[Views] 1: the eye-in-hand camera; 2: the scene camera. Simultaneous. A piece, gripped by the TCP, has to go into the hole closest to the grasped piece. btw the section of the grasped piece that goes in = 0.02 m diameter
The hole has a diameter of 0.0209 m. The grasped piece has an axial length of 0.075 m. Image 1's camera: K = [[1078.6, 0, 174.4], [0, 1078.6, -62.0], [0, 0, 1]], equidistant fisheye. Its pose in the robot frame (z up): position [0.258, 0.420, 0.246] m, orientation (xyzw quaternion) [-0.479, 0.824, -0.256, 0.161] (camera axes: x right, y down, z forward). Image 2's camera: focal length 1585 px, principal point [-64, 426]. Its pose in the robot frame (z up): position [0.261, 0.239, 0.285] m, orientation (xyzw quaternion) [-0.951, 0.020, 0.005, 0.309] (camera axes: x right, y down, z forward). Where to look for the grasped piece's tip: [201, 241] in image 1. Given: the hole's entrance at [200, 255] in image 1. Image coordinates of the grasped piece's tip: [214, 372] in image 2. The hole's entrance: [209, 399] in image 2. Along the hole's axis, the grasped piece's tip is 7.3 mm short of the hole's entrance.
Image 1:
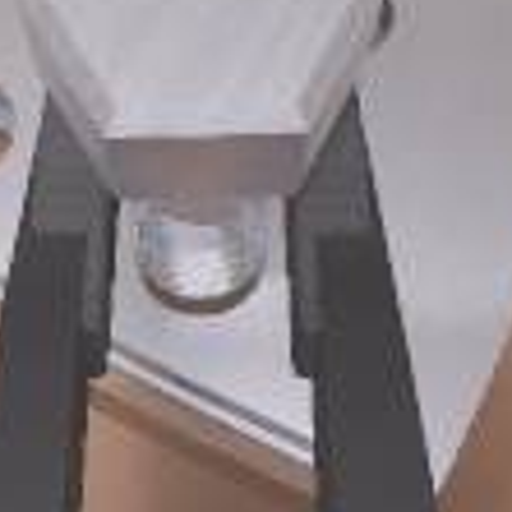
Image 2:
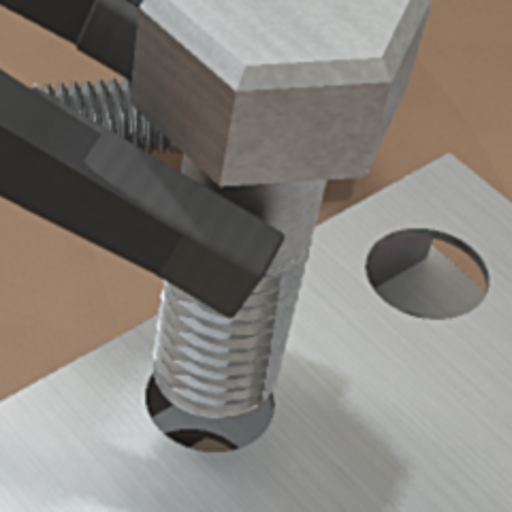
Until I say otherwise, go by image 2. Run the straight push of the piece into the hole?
Yes. It's lined up and straight, so push it straight in.
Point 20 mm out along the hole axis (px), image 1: [201, 212]
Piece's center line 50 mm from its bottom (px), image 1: [201, 97]
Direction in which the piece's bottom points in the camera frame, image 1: [0.02, 0.58, 0.82]
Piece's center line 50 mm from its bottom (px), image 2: [259, 140]
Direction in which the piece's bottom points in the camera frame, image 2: [0.02, 0.59, 0.81]
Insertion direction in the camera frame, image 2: [0.02, 0.59, 0.81]
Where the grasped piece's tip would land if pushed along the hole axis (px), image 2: [208, 399]
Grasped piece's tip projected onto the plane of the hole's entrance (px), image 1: [200, 256]

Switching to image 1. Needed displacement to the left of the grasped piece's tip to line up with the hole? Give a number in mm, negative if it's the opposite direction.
0
